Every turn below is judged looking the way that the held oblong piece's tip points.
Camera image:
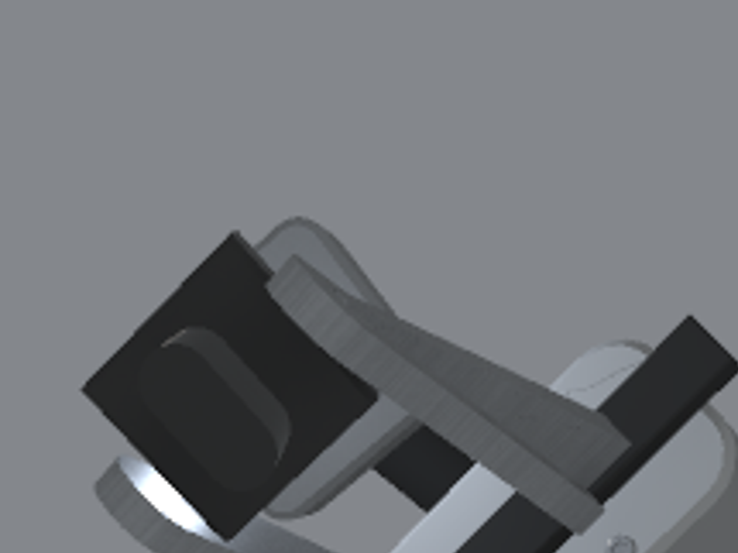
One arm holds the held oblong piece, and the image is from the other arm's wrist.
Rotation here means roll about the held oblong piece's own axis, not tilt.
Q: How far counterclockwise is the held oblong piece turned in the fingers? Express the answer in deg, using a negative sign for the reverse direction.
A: 4
